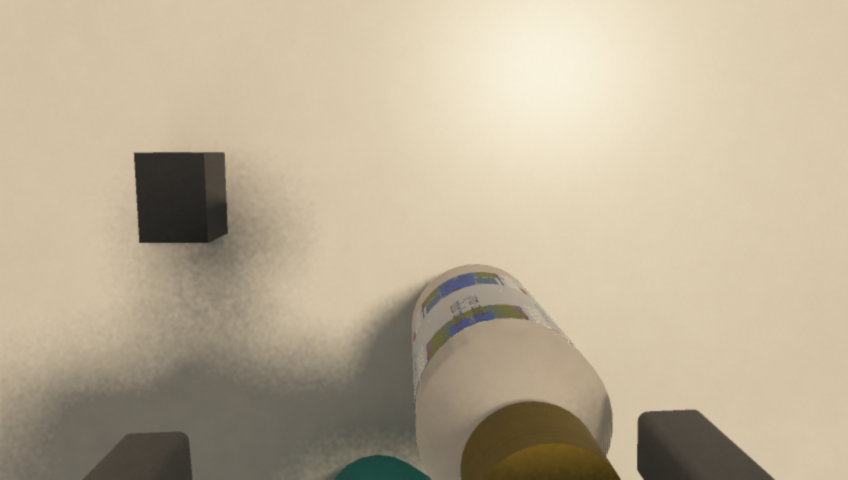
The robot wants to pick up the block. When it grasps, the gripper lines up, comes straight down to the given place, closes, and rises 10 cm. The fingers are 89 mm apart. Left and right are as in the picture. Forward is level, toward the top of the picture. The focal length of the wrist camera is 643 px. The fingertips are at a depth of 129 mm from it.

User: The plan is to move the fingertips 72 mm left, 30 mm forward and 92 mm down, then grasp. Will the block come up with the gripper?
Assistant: Yes

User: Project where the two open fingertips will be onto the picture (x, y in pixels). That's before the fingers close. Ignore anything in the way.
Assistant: (60, 244) and (329, 235)

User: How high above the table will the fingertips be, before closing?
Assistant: 9 mm

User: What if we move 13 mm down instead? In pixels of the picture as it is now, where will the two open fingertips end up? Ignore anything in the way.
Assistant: (212, 432) and (614, 415)

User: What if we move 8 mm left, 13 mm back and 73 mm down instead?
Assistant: (244, 390) and (526, 378)

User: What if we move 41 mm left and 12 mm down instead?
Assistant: (17, 438) and (429, 421)

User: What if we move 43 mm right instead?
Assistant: (410, 458) and (845, 438)

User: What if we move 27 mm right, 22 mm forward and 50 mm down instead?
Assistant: (349, 294) and (672, 282)
